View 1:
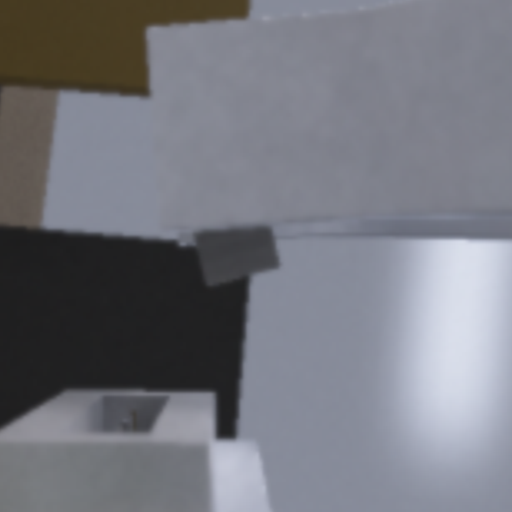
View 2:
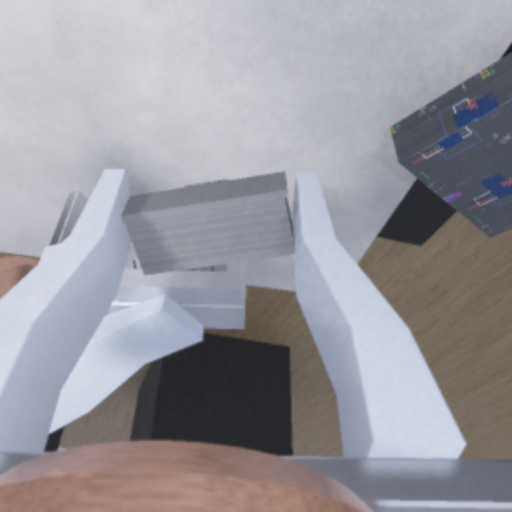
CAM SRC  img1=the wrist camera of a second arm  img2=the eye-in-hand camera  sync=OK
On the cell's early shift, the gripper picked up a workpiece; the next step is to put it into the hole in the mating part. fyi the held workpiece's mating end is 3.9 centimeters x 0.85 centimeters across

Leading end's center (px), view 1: [236, 246]
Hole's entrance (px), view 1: [122, 411]
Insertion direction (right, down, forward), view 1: [-0.01, 1.00, 0.07]
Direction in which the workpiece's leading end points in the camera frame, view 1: [0.25, 0.92, 0.29]
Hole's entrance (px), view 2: [162, 257]
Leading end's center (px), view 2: [220, 254]
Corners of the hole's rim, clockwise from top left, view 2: [101, 244], [228, 247], [226, 271], [94, 268]
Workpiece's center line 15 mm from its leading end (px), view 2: [206, 206]
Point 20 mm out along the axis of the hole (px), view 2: [156, 213]
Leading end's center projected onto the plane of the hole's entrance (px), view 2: [221, 296]
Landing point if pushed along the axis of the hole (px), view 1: [234, 397]

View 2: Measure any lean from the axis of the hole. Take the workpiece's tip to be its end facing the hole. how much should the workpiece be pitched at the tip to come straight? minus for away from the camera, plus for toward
-17.0°

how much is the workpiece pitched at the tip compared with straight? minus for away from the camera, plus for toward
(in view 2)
+17.0°

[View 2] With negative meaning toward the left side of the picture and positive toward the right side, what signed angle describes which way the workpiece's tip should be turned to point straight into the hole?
-10.2°

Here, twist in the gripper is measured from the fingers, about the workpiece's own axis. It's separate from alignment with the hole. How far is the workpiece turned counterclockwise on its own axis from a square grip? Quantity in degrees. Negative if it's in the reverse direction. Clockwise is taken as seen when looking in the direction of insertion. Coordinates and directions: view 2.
-1.1

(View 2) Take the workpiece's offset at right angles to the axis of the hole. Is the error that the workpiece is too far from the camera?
No

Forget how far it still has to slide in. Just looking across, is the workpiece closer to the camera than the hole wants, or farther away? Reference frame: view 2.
closer

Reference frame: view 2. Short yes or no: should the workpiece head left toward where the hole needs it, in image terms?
Yes

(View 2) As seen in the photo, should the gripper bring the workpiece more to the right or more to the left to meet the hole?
It should bring it more to the left.
